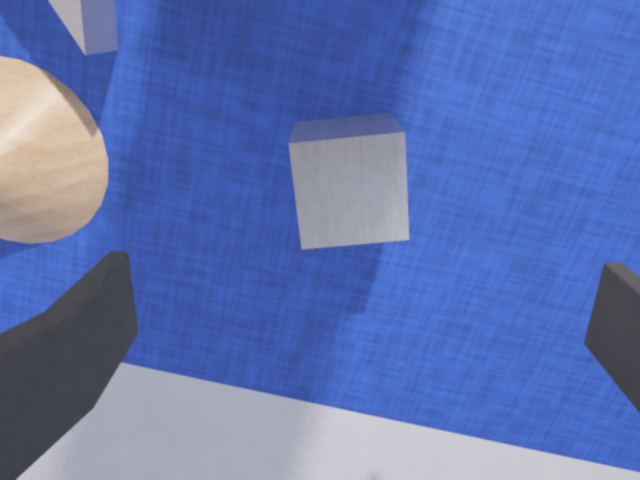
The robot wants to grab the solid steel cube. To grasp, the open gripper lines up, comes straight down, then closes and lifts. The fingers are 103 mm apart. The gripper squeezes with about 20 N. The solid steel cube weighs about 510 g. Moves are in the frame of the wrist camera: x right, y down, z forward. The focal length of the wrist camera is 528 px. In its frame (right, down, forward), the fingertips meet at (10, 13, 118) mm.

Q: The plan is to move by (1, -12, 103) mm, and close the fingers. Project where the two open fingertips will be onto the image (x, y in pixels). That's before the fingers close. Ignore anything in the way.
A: (222, 241) and (468, 246)

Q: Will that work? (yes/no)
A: no

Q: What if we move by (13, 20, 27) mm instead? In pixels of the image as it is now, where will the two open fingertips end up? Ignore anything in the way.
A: (216, 356) and (590, 364)
